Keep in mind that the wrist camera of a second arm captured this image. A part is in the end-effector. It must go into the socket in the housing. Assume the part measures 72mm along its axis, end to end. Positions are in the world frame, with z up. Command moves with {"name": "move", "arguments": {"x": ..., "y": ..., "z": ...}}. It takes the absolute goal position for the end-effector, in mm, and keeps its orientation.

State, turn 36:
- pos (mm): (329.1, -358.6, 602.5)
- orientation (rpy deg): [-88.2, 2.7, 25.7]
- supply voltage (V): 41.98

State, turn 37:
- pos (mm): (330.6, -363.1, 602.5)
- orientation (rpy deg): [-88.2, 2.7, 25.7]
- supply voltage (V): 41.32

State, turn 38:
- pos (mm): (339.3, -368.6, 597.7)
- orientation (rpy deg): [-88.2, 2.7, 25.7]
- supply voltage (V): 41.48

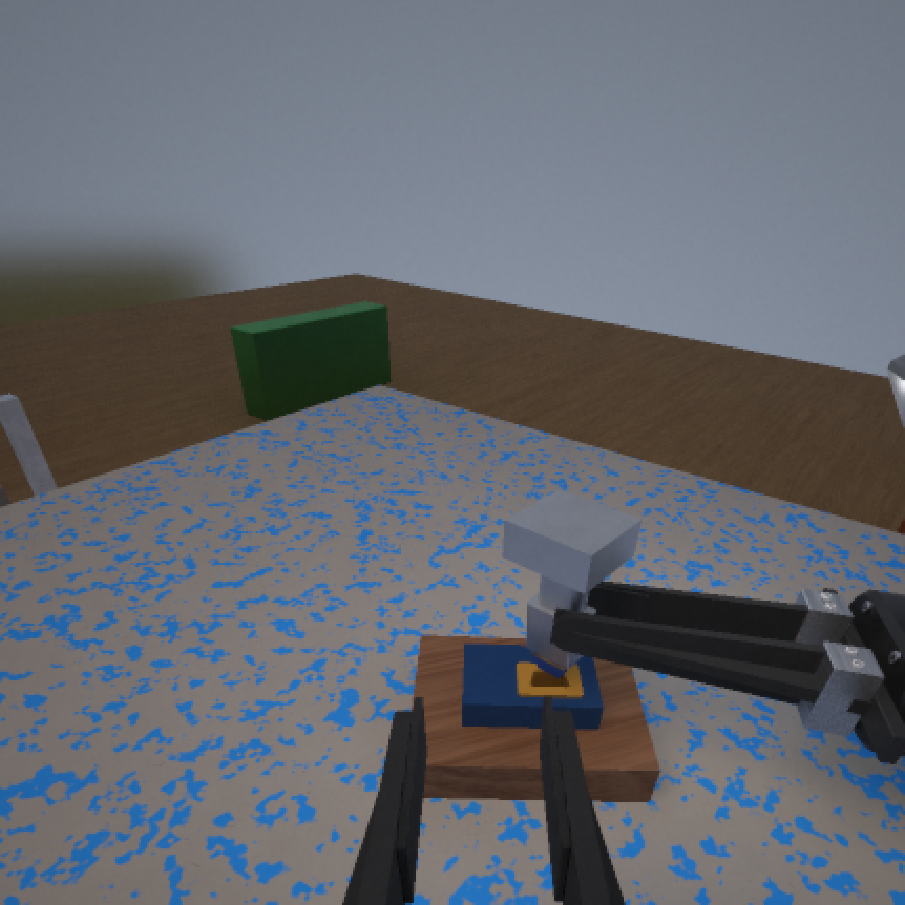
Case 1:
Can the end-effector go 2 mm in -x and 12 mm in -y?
{"name": "move", "arguments": {"x": 337.3, "y": -380.6, "z": 597.7}}

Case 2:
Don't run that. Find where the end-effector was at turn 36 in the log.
(329.1, -358.6, 602.5)
